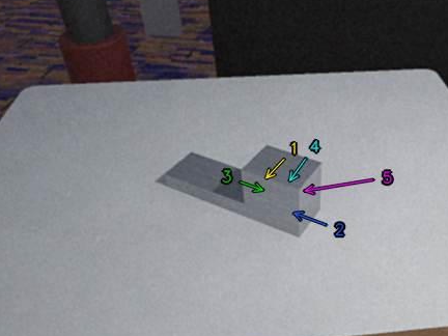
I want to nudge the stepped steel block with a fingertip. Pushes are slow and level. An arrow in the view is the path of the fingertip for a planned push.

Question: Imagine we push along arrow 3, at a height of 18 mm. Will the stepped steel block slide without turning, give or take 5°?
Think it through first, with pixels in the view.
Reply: The push goes from (240, 182) to (262, 190).
In the view, it goes mostly right.
The center of mass is at (260, 187).
The push's line passes through the center of mass.
Pushing right, through the center of mass, slides it with almost no turn.
Answer: Yes
